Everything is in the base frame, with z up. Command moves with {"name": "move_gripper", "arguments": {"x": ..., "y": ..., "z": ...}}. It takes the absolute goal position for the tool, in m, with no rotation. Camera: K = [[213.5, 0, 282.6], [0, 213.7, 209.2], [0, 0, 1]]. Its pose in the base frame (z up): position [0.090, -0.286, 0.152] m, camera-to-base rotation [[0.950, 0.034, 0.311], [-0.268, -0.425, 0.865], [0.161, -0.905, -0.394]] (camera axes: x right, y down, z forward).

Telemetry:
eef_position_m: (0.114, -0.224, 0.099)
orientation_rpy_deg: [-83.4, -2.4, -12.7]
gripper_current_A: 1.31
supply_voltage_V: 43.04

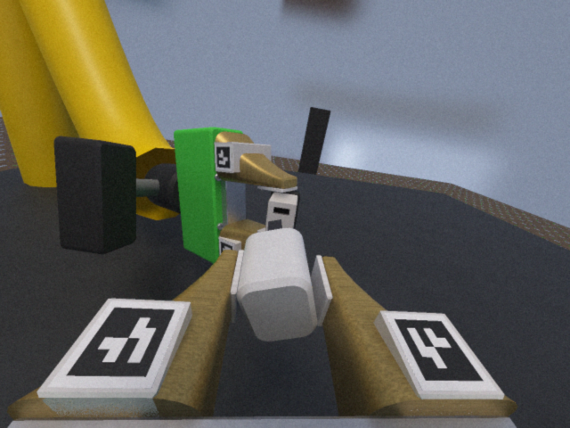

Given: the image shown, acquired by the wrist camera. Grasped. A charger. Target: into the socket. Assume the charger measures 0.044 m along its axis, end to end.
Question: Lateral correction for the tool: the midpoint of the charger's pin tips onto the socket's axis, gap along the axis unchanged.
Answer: {"name": "move_gripper", "arguments": {"x": 0.114, "y": -0.224, "z": 0.101}}
